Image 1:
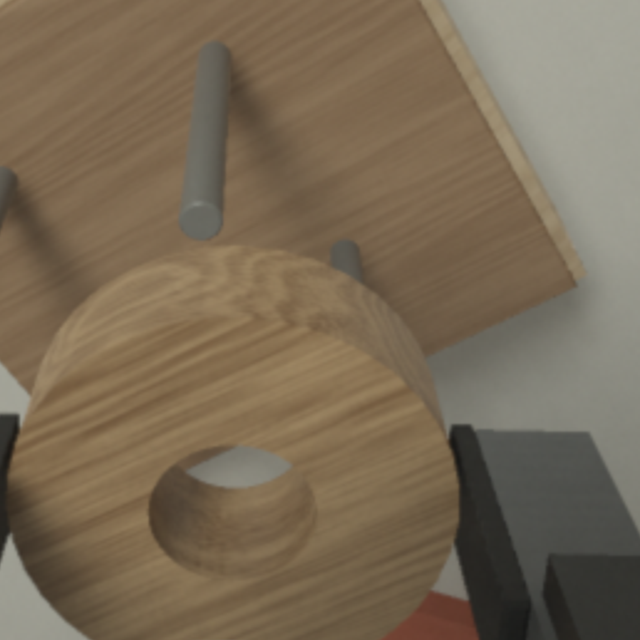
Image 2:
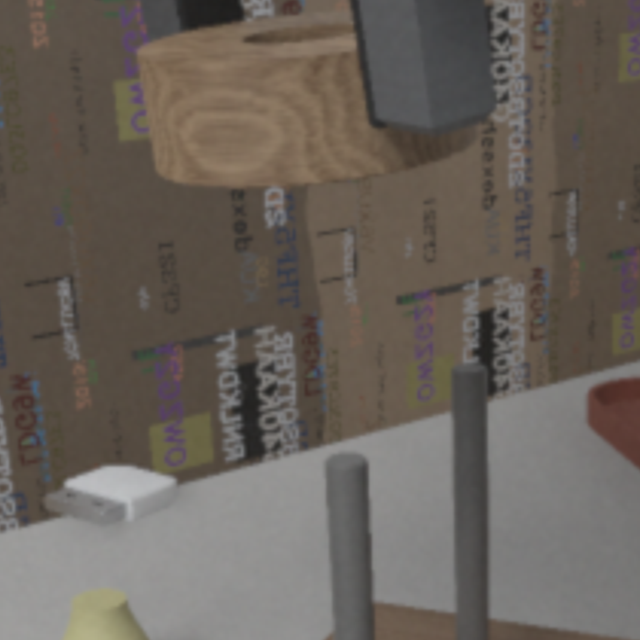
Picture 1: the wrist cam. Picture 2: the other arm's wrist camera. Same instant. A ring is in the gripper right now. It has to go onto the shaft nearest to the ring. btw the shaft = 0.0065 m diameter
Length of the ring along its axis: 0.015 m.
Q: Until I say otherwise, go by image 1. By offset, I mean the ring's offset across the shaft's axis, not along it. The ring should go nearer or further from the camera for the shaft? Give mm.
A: Nearer, 1 mm.
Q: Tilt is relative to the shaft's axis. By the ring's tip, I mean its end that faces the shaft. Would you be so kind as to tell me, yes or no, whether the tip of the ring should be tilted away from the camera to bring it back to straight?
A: No
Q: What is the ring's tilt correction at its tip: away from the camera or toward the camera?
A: The tip needs 5° toward the camera.
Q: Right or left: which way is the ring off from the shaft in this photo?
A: It's off to the right.
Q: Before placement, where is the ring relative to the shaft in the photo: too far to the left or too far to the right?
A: It's too far to the right.
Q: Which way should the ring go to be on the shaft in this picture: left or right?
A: left
